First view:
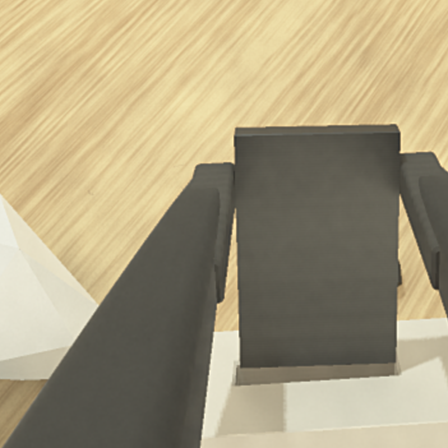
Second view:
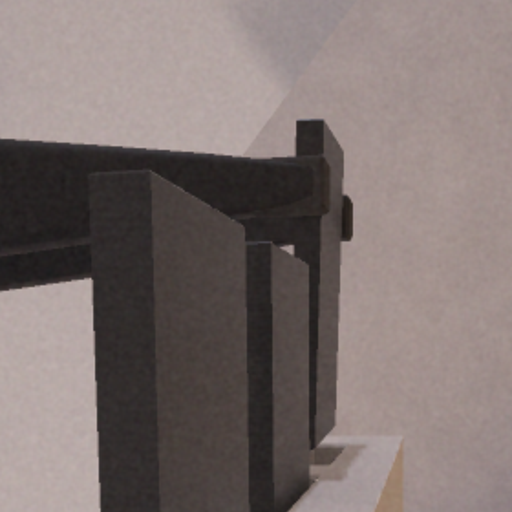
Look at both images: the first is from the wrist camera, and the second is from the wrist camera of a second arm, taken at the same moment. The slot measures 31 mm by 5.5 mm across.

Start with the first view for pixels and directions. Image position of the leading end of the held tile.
[317, 359]
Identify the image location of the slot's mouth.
[316, 367]
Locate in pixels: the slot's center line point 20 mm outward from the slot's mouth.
[312, 275]
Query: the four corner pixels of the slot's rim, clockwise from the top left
[236, 362], [394, 352], [398, 373], [234, 383]
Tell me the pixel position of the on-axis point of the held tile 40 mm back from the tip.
[317, 161]
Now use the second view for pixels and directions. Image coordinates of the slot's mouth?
[320, 453]
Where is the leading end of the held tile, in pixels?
[314, 436]
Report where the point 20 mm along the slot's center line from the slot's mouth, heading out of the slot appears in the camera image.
[319, 327]
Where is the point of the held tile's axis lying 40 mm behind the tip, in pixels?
[321, 178]
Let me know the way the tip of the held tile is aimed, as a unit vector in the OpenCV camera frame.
[-0.01, 0.98, 0.19]
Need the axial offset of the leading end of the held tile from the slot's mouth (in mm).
3 mm
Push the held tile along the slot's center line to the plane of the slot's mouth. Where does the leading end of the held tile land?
[314, 453]
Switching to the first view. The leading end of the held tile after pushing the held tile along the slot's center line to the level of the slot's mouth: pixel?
[318, 371]
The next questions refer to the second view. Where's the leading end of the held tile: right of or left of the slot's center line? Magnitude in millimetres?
left, 1 mm
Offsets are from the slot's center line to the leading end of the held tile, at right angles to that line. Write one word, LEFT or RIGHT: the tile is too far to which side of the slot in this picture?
LEFT
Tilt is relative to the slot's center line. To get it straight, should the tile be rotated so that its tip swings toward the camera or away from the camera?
Toward the camera
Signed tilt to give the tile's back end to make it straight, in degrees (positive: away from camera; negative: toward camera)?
+2°
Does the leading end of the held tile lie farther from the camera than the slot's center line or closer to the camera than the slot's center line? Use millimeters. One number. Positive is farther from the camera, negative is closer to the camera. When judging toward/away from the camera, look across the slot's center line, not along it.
0
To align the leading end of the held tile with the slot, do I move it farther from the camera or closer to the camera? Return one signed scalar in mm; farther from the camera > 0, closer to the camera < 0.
0
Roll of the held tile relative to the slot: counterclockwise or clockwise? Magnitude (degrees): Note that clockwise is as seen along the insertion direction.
0 degrees
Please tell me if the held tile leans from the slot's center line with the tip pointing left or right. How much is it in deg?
left, 2 degrees
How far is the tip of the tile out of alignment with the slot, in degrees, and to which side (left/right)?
2 degrees, left
